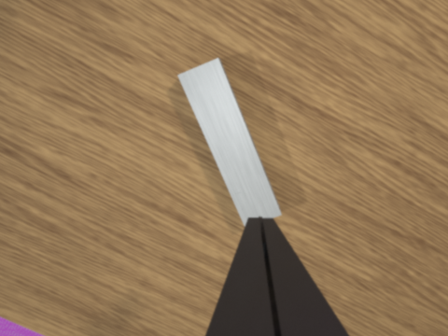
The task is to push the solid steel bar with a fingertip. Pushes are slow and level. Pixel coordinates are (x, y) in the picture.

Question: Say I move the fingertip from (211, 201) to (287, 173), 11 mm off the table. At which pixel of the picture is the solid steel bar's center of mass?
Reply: (233, 146)

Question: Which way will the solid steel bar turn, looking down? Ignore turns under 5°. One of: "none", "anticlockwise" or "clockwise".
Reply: anticlockwise
